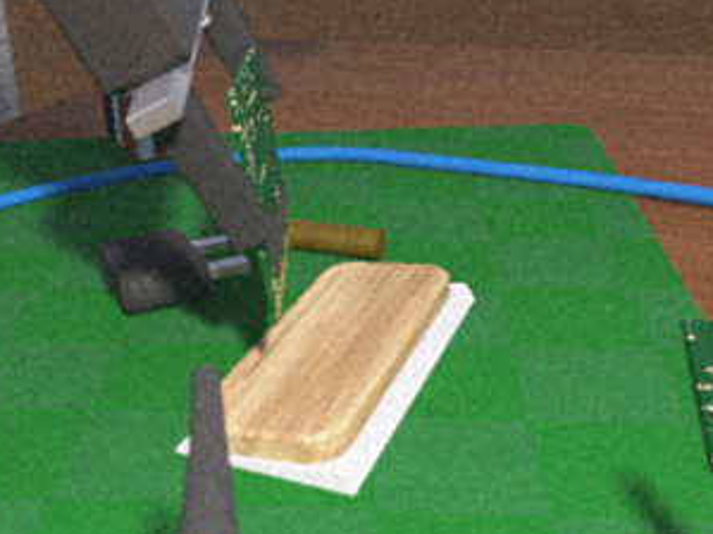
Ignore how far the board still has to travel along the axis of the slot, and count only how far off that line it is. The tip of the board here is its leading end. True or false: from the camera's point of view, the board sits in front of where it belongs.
True

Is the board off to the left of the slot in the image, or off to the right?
It's off to the left.

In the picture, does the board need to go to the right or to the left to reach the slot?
It needs to go to the right.

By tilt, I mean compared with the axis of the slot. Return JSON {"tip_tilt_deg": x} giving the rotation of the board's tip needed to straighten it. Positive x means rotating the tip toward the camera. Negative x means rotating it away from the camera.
{"tip_tilt_deg": -1.7}

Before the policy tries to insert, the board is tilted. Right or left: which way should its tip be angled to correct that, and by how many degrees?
Left, 1.8 degrees

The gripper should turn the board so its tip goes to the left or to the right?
So the tip goes to the left.

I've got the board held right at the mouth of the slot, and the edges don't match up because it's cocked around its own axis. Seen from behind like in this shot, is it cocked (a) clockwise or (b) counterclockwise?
b

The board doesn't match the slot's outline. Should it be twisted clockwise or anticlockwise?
clockwise
